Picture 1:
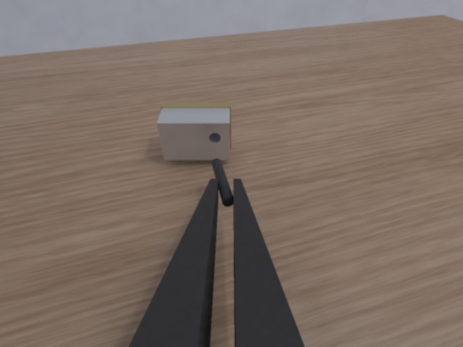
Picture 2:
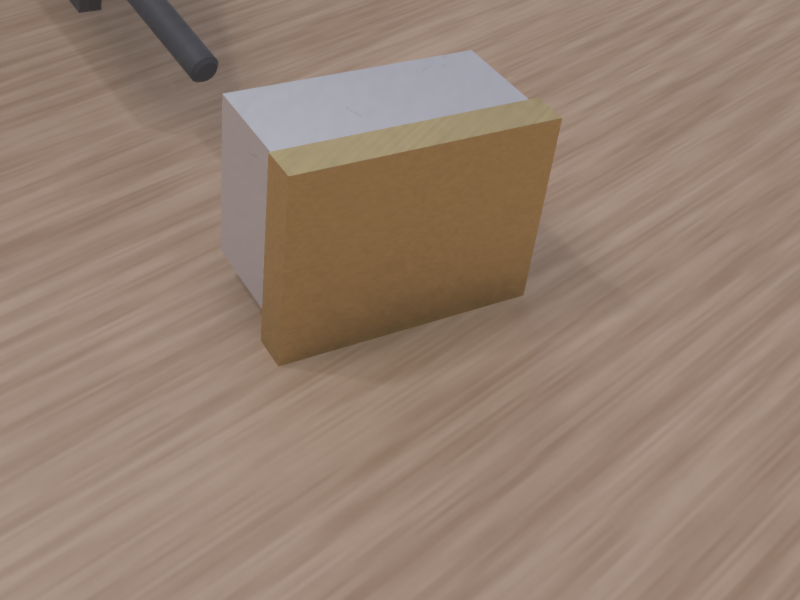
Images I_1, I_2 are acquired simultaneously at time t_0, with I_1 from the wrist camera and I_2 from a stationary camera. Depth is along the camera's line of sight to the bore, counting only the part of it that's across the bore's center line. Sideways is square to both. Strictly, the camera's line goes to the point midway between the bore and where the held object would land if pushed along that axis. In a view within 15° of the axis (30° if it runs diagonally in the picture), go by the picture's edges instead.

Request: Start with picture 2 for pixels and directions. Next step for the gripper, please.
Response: Tilt the grasped peg's back end 17.9 deg away from the camera, pivoting on its tip. Move the grasped peg 1.3 mm right and 1.4 mm away from the camera. Then push it straight in.
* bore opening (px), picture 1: (214, 138)
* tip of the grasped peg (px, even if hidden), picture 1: (216, 162)
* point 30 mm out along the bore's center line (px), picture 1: (212, 167)
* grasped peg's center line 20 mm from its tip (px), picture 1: (220, 177)
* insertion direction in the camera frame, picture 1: [0.00, -0.67, 0.74]
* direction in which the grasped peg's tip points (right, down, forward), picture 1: [-0.18, -0.45, 0.87]
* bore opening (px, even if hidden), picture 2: (276, 144)
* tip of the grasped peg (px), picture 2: (206, 72)
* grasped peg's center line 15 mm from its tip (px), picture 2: (164, 21)
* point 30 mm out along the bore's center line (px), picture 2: (208, 62)
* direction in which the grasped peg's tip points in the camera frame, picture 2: [0.59, 0.71, -0.38]
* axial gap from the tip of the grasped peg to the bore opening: 26.1 mm
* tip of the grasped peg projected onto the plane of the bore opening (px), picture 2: (266, 144)
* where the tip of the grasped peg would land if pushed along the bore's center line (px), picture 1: (217, 137)
